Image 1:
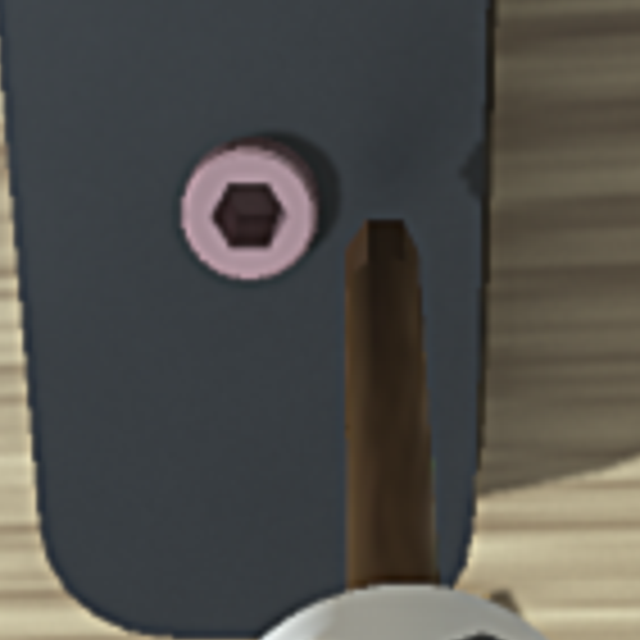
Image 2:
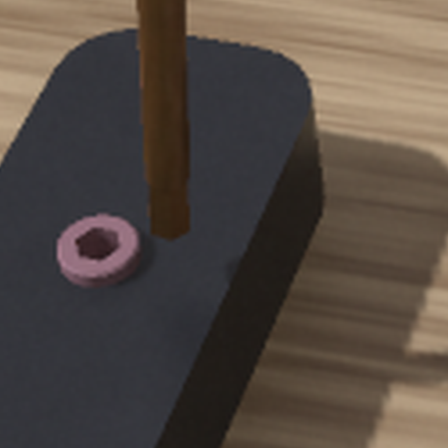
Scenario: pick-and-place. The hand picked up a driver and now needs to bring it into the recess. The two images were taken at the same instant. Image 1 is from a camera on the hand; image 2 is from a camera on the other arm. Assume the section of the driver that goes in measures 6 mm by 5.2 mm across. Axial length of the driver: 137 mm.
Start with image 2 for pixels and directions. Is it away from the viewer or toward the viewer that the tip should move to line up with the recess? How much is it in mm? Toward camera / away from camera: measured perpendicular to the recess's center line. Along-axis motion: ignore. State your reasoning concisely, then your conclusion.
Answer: Image 2: tip at (169,227), recess at (97,243)
Image 1: tip at (381,249), recess at (249,216)
Let g be the gap along the axis, d the offset away from image 2's camera, and s the offset to the right in image 2
s ≈ 10.0 mm
In image 2 it looks 0.0 mm out along the axis: 0.68 g + 0.73 d - 0.02 s = 0.0
In image 1 it looks 0.0 mm out along the axis: 0.41 g - 0.64 d - 0.65 s = 0.0
Solving: g = 6.6 mm, d = -5.9 mm
Answer: away, 5.9 mm

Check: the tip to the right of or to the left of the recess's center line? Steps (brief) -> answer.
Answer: Tip at (169,227), recess at (97,243)
Gap along the axis ≈ 6.6 mm
Pushed straight in, it lands at (176,259)
Its miss has a component of 73.3 px to the right
Scale that way ≈ 7.35 px/mm
Offset = 73.3 / 7.35 = 10.0 mm
Answer: right

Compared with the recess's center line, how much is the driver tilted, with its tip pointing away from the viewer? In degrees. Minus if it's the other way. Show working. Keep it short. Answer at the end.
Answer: Tip at (169,227)
30 mm back along its center line: (163,62)
If it were straight, that would be at (138,69)
The difference has a component of 3.2 px away from the viewer
At about 5.38 px/mm, that's 3.2 / 5.38 = 0.6 mm
Its tail end leans asin(0.6 / 30) = 1° that way, so its tip points toward the viewer
Answer: -1

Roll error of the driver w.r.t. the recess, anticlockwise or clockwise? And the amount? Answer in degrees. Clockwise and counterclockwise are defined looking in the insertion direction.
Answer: clockwise, 5°

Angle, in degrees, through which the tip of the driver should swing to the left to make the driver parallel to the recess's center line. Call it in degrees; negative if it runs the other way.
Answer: -6

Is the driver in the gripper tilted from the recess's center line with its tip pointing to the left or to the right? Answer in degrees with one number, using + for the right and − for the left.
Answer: -6
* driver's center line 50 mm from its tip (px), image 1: (390,510)
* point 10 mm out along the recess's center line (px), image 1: (236,267)
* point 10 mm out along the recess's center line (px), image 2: (86,195)
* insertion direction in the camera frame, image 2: [0.02, 0.68, 0.73]
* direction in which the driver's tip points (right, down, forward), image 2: [-0.08, 0.72, 0.69]
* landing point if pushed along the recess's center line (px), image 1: (387,215)
